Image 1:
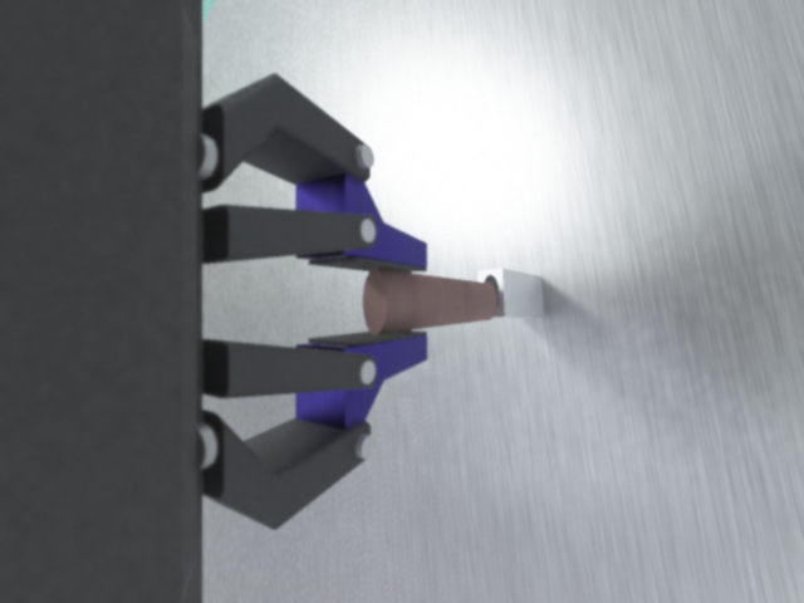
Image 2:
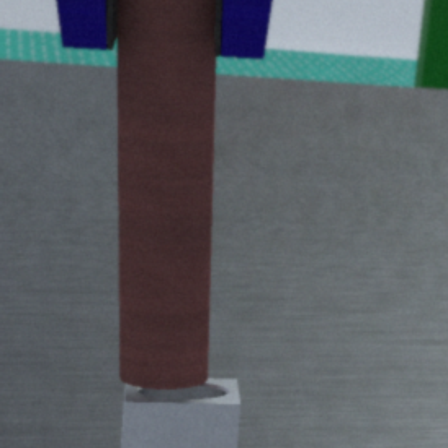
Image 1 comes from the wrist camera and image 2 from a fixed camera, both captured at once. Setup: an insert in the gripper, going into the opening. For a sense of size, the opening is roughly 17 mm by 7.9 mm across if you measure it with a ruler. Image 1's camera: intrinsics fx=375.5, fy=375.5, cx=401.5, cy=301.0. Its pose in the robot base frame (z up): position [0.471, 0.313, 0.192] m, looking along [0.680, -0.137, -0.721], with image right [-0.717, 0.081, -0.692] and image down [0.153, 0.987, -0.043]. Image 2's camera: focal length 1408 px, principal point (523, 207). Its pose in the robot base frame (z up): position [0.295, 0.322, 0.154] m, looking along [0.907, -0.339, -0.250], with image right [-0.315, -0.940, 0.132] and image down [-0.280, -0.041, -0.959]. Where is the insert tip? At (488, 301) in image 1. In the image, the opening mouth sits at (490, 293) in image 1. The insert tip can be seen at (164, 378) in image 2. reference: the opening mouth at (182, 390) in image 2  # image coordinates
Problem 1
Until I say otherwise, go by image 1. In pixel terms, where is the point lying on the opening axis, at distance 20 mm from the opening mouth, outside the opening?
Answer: (465, 290)
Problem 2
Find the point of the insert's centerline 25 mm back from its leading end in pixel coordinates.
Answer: (467, 301)
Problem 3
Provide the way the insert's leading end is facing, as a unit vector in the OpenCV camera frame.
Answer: [0.53, 0.00, 0.85]
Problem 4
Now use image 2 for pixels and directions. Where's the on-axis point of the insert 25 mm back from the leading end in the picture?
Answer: (165, 268)
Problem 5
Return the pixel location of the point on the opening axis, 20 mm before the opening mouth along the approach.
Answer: (189, 294)
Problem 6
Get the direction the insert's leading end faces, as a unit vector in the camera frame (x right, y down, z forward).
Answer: [-0.12, 0.88, 0.45]
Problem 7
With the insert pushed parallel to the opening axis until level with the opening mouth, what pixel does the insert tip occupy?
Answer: (163, 389)
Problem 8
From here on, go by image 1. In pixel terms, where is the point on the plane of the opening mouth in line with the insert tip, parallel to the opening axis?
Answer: (491, 301)
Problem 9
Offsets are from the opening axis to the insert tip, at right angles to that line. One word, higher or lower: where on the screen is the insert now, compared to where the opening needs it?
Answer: lower
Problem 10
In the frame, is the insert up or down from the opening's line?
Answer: It's down from the line in the frame.
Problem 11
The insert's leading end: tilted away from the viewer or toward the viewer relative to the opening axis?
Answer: Away
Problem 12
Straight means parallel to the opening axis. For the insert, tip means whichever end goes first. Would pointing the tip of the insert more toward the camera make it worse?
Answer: No
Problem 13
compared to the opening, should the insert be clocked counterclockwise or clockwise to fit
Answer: counterclockwise
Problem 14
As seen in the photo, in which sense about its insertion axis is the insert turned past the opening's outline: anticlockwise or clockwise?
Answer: clockwise
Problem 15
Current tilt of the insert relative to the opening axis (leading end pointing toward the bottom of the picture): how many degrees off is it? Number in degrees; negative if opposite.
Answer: -1
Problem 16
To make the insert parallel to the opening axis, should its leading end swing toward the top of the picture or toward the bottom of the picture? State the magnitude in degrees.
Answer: 1 degree down
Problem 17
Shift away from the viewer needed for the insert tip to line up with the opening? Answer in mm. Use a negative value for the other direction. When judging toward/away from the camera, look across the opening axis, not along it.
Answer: 0.7
